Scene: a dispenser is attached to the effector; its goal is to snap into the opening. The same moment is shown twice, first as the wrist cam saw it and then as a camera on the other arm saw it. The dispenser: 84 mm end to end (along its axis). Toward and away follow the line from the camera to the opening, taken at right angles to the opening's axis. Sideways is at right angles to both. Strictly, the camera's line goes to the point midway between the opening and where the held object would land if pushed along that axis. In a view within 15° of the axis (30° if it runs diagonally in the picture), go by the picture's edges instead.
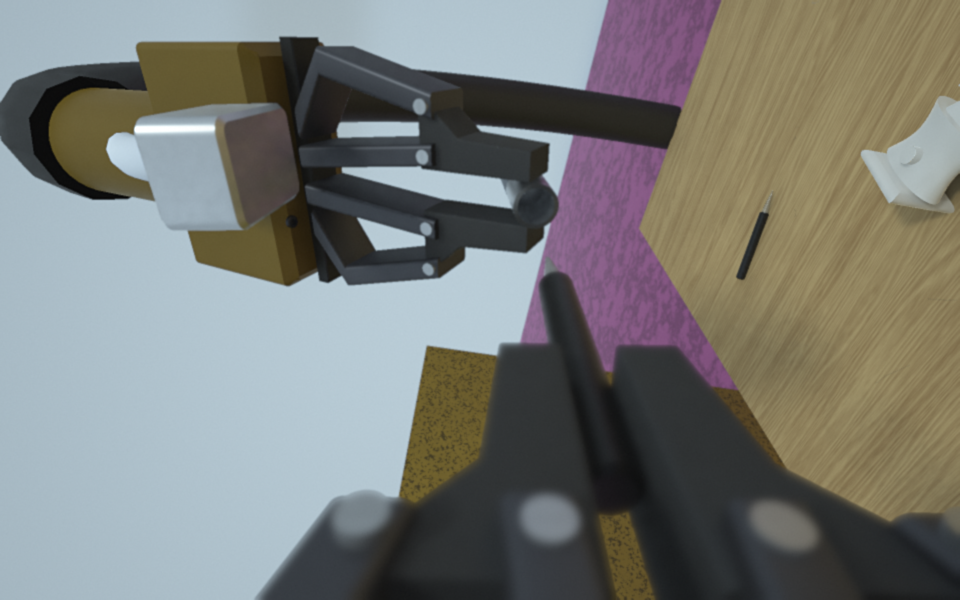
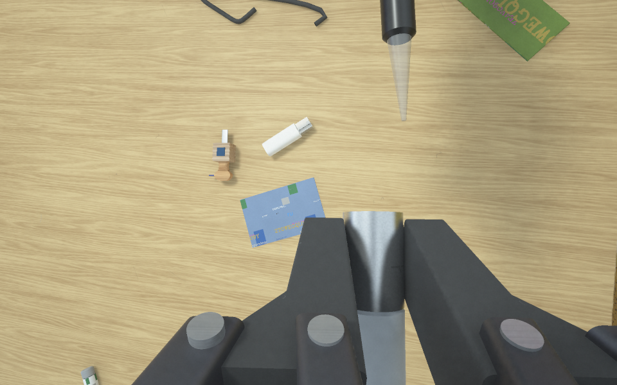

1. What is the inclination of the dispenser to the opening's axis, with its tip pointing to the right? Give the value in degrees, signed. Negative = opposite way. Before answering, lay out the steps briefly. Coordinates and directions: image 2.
Tip at (403, 120)
20 mm back along its center line: (399, 39)
If it were straight, that would be at (402, 43)
The difference has a component of 3.8 px to the left
At about 4.25 px/mm, that's 3.8 / 4.25 = 0.9 mm
Its rear end leans asin(0.9 / 20) = 3° that way, so its tip points to the right
=> +3

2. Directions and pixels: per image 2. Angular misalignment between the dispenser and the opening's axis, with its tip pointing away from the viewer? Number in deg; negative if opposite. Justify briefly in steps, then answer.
Tip at (403, 120)
20 mm back along its center line: (399, 39)
If it were straight, that would be at (402, 43)
The difference has a component of 5.0 px toward the viewer
At about 2.3 px/mm, that's 5.0 / 2.3 = 2.2 mm
Its rear end leans asin(2.2 / 20) = 6° that way, so its tip points away from the viewer
=> +6
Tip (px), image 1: (547, 258)
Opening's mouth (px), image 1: (536, 206)
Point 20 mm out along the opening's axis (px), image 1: (548, 228)
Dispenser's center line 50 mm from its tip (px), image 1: (572, 349)
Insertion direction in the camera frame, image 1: [-0.06, -0.46, 0.89]
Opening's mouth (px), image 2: (372, 212)
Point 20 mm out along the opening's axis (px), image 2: (372, 130)
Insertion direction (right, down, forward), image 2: [-0.02, 0.99, -0.11]
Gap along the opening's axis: 22.5 mm
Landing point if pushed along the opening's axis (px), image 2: (405, 213)
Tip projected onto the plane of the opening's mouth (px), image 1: (534, 230)
